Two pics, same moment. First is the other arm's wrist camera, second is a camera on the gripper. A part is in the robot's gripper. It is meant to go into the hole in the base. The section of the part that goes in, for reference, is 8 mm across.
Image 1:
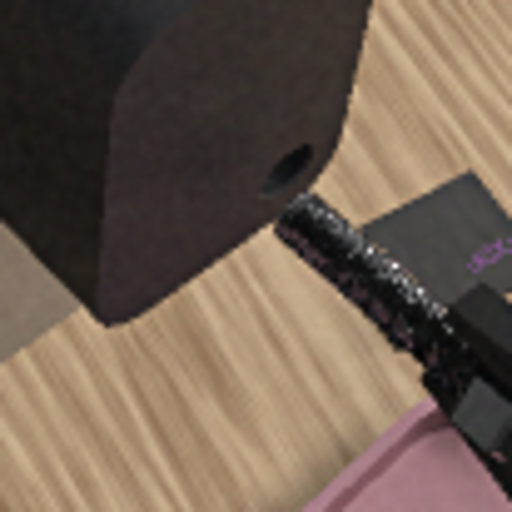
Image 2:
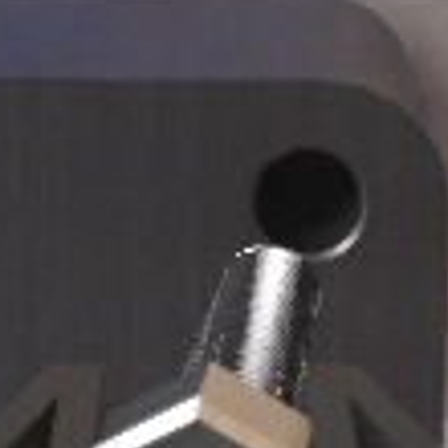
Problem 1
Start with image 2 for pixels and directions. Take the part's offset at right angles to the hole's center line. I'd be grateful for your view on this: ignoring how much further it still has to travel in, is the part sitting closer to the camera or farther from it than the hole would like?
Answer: farther
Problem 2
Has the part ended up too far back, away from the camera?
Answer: Yes
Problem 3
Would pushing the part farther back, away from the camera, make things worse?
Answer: Yes
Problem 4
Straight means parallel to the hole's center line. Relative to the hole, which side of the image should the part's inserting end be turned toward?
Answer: Left
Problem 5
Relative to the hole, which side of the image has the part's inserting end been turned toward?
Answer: Right
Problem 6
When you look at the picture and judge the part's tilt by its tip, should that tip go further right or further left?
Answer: The tip should go further left.
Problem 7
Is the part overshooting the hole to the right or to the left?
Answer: left
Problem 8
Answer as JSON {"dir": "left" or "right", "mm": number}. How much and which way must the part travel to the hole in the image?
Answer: {"dir": "right", "mm": 3.2}
